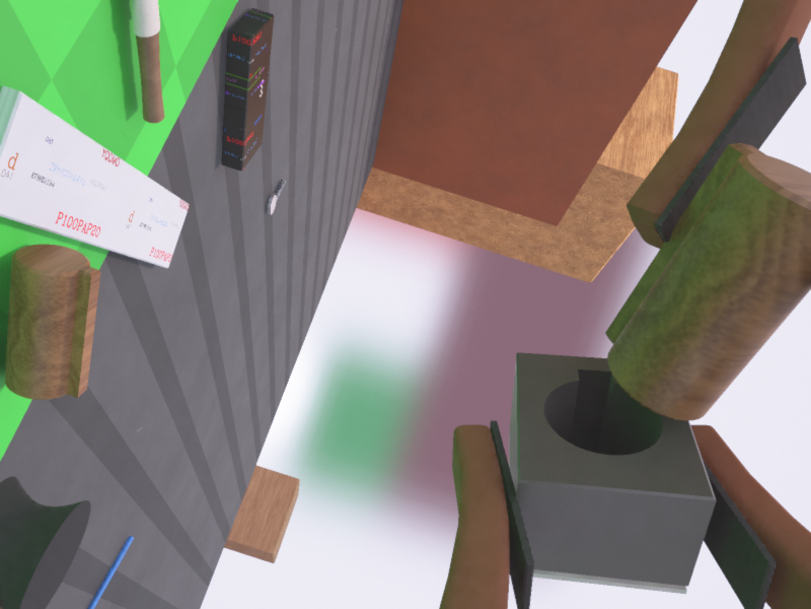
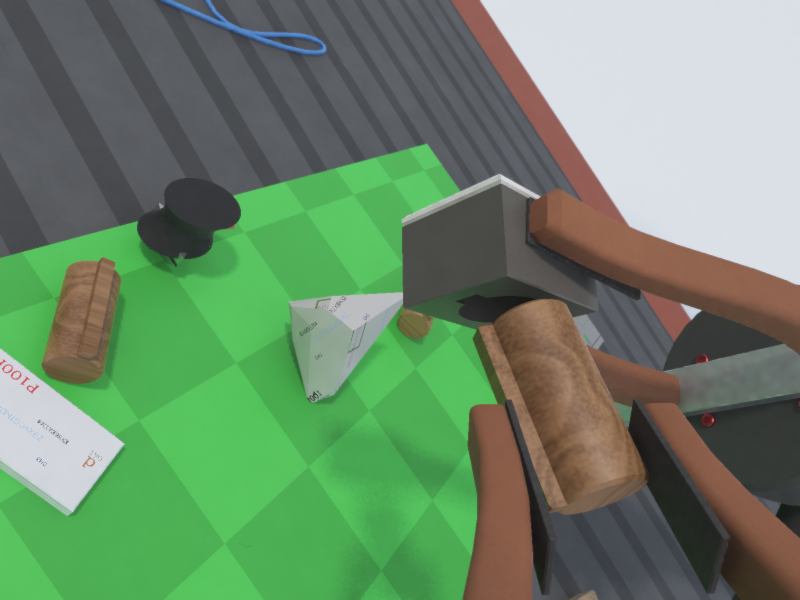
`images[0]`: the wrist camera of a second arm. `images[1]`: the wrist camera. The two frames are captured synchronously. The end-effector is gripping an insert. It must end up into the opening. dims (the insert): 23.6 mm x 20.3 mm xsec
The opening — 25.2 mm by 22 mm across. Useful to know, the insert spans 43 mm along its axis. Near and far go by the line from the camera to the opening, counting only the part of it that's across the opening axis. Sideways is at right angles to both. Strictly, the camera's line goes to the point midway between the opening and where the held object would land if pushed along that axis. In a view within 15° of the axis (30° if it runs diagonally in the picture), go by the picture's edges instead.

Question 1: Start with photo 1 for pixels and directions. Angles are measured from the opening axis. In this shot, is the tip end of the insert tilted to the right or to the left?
It's tilted to the left.
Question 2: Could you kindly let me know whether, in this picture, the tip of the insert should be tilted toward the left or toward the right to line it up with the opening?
The tip should be tilted toward the right.
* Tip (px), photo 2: (525, 321)
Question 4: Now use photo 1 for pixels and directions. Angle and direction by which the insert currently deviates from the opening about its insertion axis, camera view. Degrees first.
33.2° counterclockwise
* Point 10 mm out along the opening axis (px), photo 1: (610, 372)
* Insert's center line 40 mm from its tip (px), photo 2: (597, 482)
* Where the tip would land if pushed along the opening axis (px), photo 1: (649, 406)
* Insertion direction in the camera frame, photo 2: [-0.01, -0.95, 0.31]
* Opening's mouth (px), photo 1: (602, 414)
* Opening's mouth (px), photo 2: (501, 310)
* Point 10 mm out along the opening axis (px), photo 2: (504, 348)
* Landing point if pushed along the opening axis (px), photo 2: (524, 298)
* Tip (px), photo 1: (654, 383)
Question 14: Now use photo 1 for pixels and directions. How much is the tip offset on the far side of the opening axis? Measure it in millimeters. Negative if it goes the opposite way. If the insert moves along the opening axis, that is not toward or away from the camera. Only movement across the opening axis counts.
5.7
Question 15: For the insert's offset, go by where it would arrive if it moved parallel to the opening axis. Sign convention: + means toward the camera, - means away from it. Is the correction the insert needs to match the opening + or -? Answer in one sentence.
The correction is +.
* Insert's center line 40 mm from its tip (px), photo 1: (790, 202)
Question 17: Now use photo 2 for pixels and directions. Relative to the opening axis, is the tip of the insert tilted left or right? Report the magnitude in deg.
Left, 17.2°
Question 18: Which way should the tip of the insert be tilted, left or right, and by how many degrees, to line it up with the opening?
Right, 17.2 degrees
